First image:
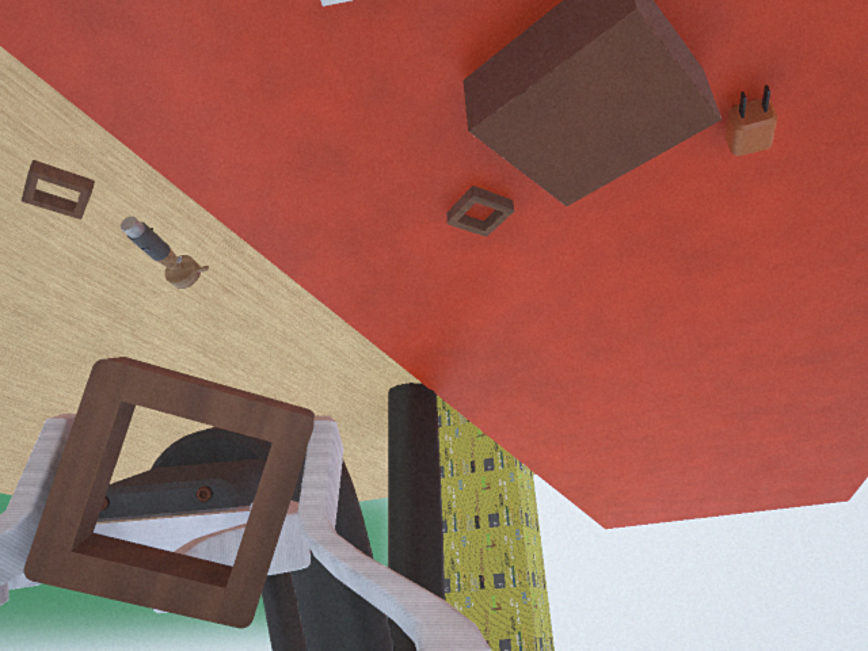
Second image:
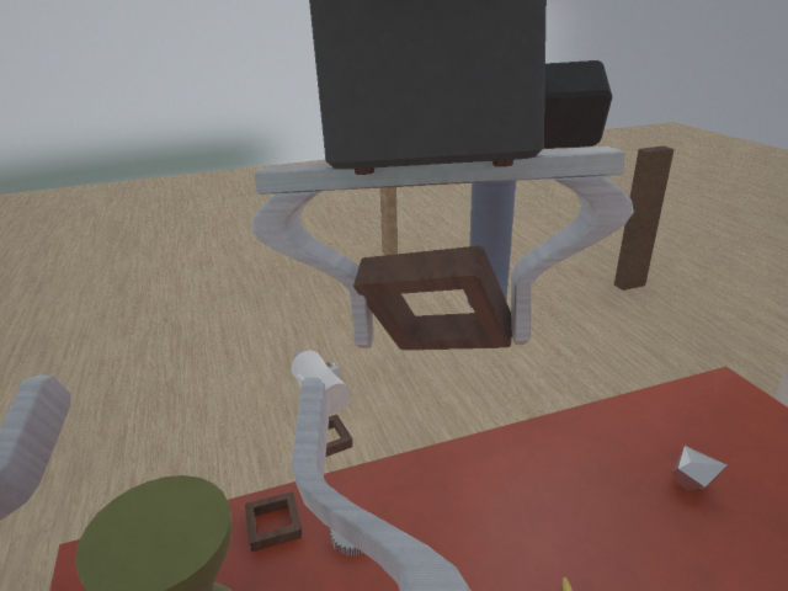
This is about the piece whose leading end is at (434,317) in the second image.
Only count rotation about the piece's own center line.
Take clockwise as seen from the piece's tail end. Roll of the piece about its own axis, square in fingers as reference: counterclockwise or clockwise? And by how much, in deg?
clockwise, 17 degrees

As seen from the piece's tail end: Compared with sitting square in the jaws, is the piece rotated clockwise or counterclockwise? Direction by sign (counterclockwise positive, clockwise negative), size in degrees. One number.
-17
